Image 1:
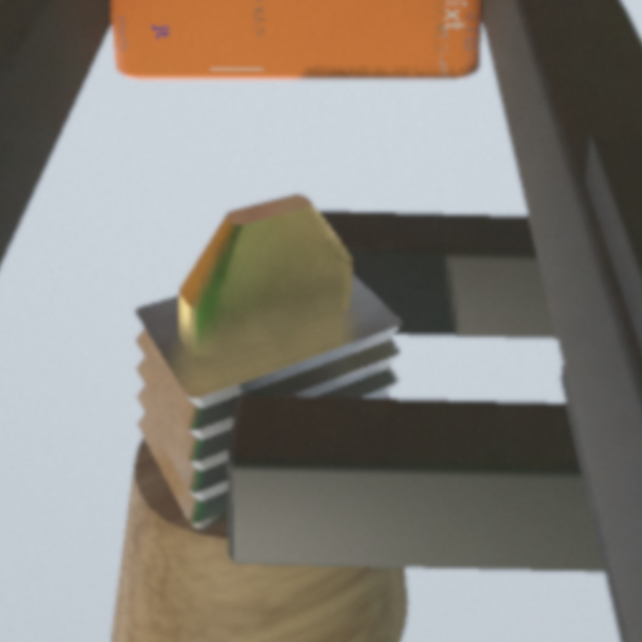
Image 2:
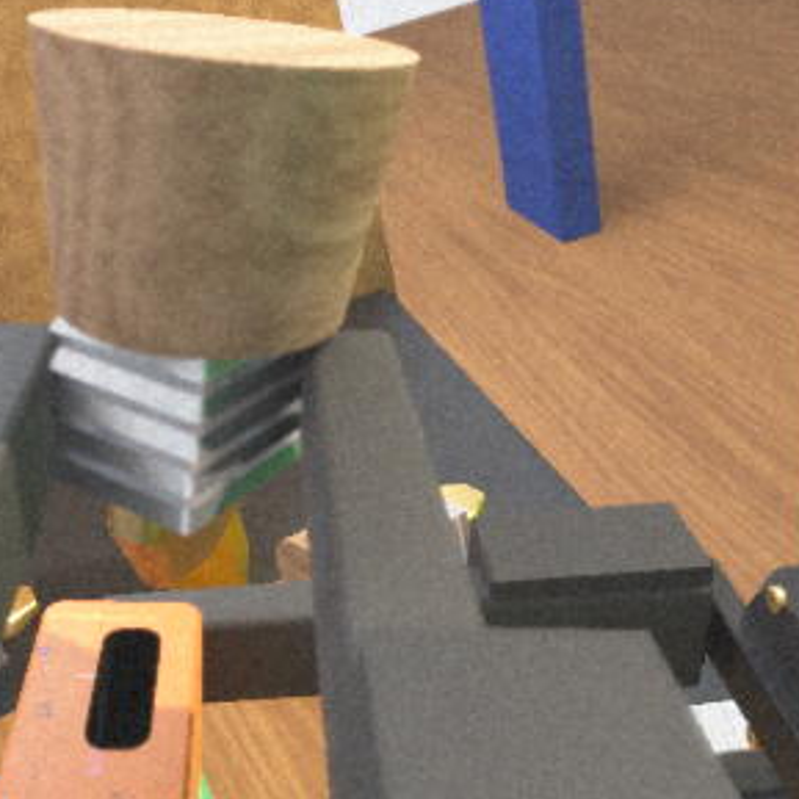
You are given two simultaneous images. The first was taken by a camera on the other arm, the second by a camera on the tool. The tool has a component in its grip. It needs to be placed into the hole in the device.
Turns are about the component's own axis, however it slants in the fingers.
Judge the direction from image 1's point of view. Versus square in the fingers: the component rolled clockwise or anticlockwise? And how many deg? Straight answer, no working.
anticlockwise, 31°
